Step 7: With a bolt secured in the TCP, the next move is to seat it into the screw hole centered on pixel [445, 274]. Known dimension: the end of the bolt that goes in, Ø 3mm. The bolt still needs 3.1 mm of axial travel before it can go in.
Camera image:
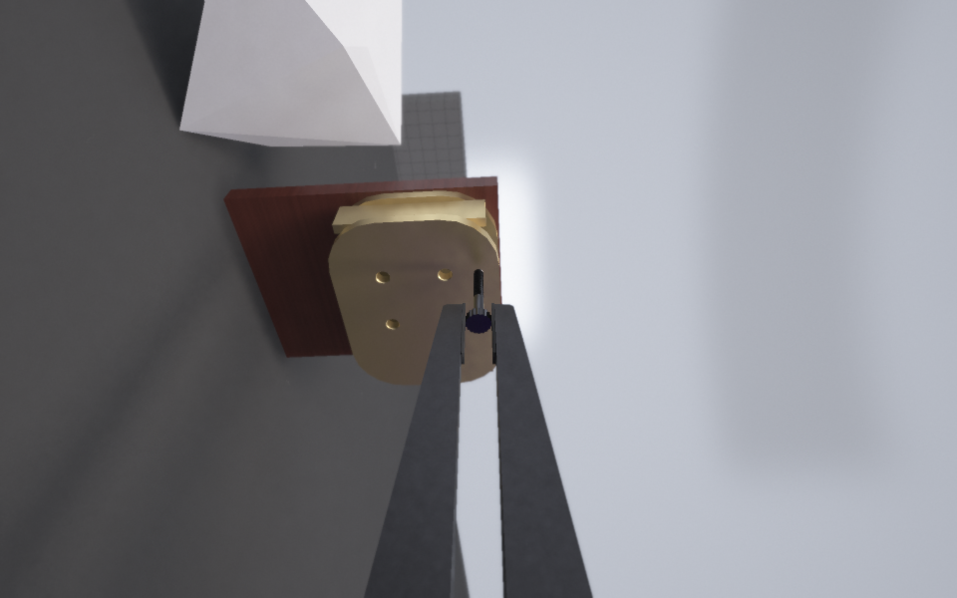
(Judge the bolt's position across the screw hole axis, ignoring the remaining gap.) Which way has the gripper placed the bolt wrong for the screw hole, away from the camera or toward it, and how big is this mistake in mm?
Toward the camera, 3.6 mm.
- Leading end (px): (478,272)
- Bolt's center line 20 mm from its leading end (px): (478,315)
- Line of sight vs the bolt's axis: 36°
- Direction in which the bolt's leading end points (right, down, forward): [0.00, -0.63, 0.78]
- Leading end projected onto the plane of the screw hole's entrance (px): (478,266)
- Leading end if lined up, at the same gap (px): (444,280)
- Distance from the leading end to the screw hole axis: 10.8 mm
